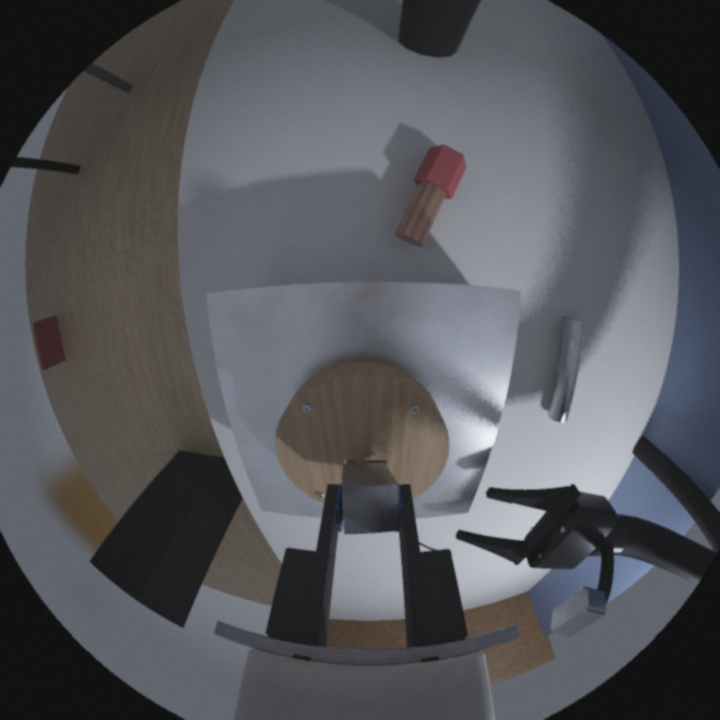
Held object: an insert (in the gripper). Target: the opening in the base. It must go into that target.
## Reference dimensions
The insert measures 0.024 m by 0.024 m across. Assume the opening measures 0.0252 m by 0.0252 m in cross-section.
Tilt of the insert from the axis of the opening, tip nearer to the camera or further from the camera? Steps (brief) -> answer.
If it were straight, the insert would be seen about 47° from end-on
It's seen about 20° from end-on
Its rear end leans 47 - 20 = 27° nearer to the camera, so its tip points further from the camera
=> further
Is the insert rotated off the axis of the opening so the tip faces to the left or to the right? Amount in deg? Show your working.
Tip at (364, 482)
30 mm back along its center line: (369, 503)
If it were straight, that would be at (362, 524)
The difference has a component of 5.3 px to the right
At about 2.12 px/mm, that's 5.3 / 2.12 = 2.5 mm
Its rear end leans asin(2.5 / 30) = 5° that way, so its tip points to the left
=> left, 5 degrees
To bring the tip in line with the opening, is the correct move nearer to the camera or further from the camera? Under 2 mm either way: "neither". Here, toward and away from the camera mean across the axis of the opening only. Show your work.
Tip at (364, 482), opening at (364, 475)
Gap along the axis ≈ 10.3 mm
Pushed straight in, it lands at (364, 470)
Its miss has a component of 4.6 px nearer to the camera
Scale that way ≈ 1.13 px/mm
Offset = 4.6 / 1.13 = 4.1 mm
=> further
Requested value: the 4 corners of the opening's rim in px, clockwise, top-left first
(343, 460), (386, 460), (384, 488), (345, 488)
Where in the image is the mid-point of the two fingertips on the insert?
(368, 497)
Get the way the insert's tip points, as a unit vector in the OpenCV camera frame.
[-0.07, 0.16, 0.99]
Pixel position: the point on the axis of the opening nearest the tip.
(364, 487)
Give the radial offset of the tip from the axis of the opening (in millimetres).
4.1 mm
